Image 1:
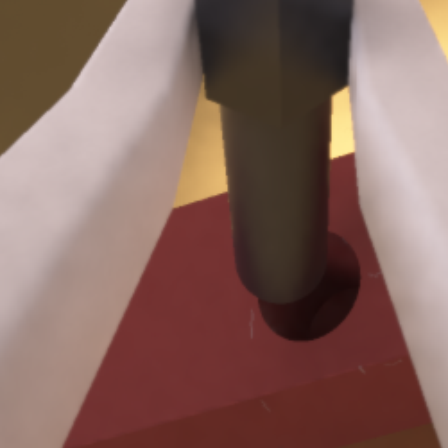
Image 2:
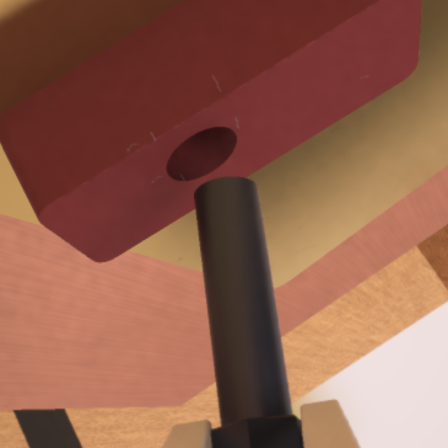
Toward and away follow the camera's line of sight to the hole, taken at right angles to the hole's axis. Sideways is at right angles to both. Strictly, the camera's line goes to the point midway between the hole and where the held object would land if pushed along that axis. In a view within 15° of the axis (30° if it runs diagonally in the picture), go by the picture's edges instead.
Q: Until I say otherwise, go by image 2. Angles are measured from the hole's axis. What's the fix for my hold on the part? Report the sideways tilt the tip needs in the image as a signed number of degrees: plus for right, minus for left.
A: -21°
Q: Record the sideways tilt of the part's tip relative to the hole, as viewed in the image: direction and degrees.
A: Right, 21°
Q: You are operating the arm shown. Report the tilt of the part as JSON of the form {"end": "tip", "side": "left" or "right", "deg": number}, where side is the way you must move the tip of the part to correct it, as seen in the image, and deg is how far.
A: {"end": "tip", "side": "left", "deg": 21}
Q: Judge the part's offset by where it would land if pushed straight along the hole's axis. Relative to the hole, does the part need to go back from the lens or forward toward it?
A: Back from the lens, 1.0 mm.
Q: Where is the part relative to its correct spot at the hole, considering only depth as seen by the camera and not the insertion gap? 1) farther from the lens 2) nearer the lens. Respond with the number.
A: 2
